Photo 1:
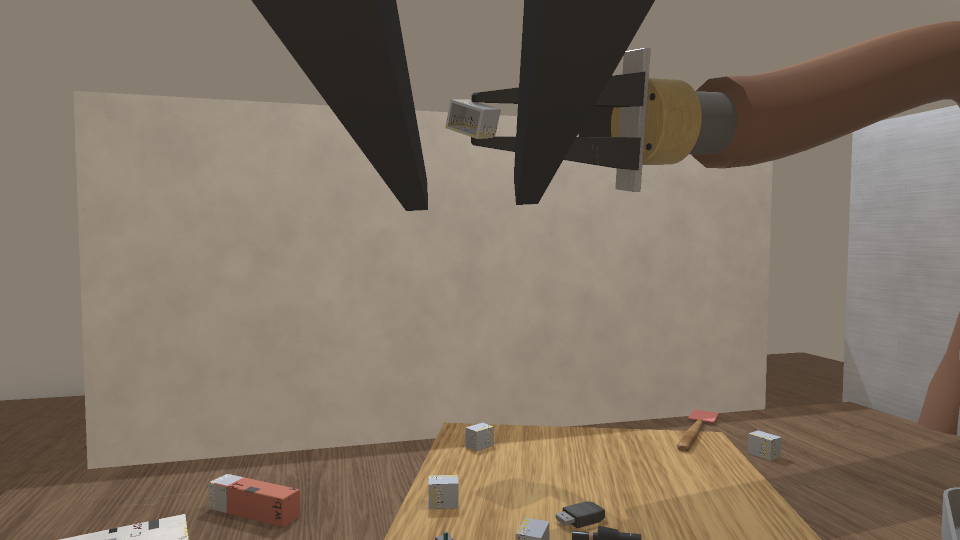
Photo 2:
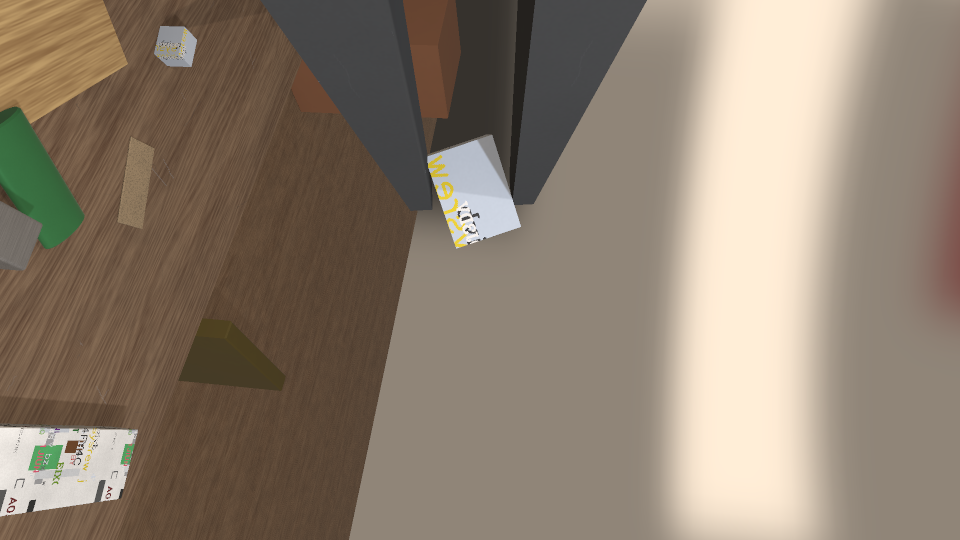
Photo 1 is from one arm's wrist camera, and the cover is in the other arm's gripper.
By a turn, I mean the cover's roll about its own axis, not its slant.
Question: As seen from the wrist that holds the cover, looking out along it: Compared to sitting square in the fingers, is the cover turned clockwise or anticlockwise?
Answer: Anticlockwise

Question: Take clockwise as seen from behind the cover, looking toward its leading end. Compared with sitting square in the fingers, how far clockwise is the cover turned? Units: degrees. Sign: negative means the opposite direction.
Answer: -15
